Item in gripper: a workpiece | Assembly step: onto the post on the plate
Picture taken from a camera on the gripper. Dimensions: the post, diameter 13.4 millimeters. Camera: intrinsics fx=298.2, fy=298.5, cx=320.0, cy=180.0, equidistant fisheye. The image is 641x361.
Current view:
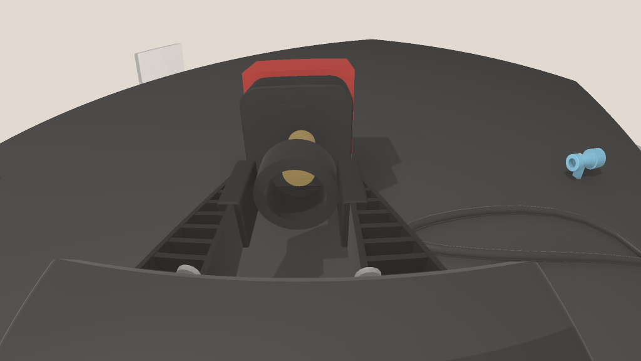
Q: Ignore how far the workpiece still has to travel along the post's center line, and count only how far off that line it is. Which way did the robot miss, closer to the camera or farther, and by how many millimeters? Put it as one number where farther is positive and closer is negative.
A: -1.0 mm
